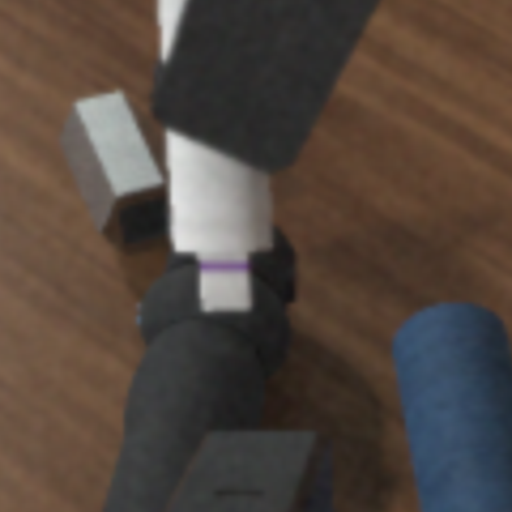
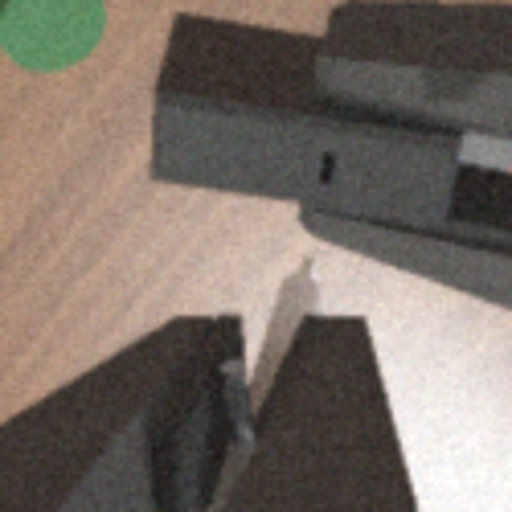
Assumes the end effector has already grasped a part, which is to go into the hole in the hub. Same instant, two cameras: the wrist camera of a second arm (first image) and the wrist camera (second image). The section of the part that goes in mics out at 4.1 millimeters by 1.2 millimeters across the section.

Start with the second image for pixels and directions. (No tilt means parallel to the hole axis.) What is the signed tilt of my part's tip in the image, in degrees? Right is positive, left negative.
5.4°
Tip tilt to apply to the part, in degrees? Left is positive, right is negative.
+5.4°
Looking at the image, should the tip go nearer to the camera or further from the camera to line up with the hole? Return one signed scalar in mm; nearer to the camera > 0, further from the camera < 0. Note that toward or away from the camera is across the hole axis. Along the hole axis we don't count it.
0.0
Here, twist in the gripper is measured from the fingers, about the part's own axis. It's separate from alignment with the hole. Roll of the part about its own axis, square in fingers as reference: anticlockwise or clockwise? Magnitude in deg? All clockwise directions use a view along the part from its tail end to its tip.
0.0°
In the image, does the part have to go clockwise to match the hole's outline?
Yes.
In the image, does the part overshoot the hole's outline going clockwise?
No.
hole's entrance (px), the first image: (239, 492)
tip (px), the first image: (226, 308)
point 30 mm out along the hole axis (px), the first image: (215, 151)
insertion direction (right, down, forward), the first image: [0.00, 0.92, 0.40]
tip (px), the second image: (312, 270)
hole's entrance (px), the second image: (327, 168)
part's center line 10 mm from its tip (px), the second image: (292, 335)
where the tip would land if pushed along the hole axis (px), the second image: (327, 168)
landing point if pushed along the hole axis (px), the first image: (239, 492)
